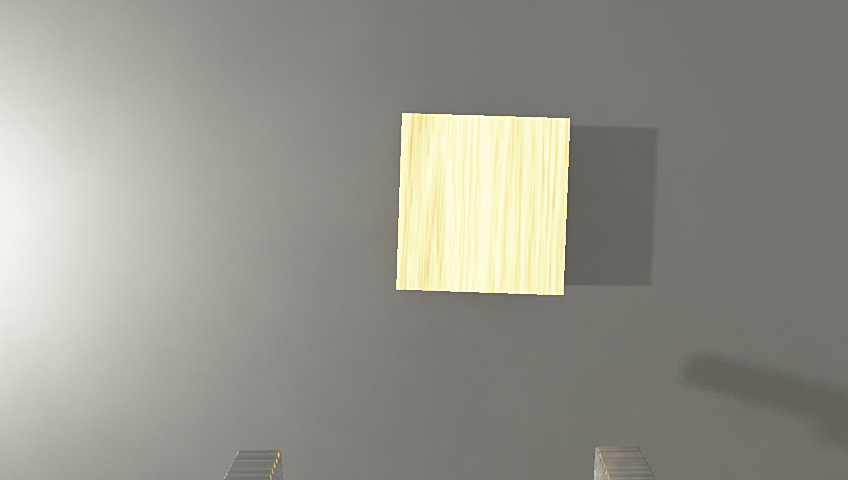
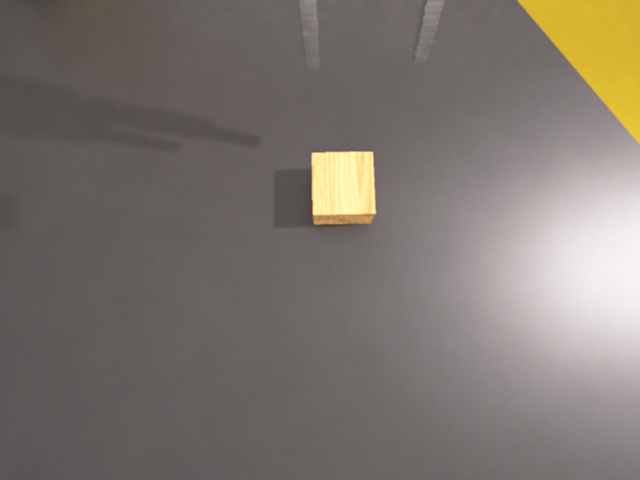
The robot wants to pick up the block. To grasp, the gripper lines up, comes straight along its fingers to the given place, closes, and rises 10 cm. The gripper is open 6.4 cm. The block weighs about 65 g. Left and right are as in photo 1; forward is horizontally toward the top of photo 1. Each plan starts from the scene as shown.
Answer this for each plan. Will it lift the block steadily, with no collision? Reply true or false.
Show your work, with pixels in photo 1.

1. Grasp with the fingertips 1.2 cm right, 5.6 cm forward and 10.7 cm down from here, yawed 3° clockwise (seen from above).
Open fingertips: (379, 202) and (562, 208)
Their height above the table: 1.5 cm
Way in: clear.
The fingers overlap it by 2.3 cm from their tips.
Width at the pads: 5.3 cm
Once gripped, the pads press on it head-on.
Weight: about 65 g
Center of mass: (479, 205)
The pads can hold that.
Answer: true

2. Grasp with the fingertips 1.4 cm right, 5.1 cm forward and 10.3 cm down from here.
Open fingertips: (385, 223) and (571, 219)
Their height above the table: 1.9 cm
Way in: clear.
The fingers overlap it by 1.9 cm from their tips.
Width at the pads: 5.4 cm
Once gripped, the pads press on it head-on.
Weight: about 65 g
Center of mass: (479, 205)
The pads can hold that.
Answer: true
